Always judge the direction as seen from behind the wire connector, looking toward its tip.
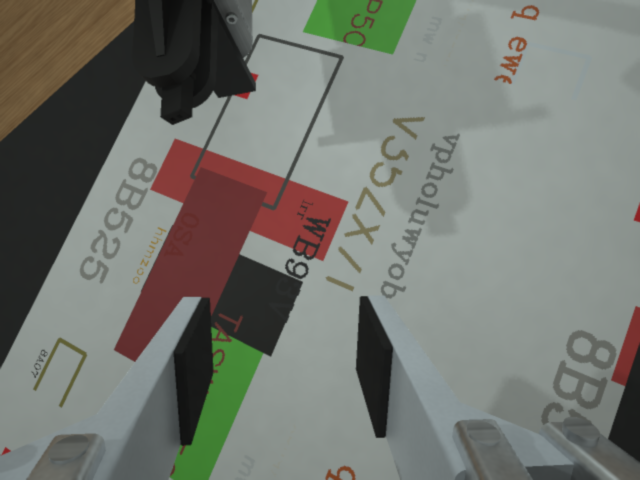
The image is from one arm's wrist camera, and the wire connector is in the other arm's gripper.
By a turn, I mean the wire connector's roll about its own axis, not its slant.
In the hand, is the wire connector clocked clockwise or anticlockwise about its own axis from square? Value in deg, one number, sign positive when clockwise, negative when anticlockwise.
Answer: 15
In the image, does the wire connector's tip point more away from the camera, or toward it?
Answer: Toward
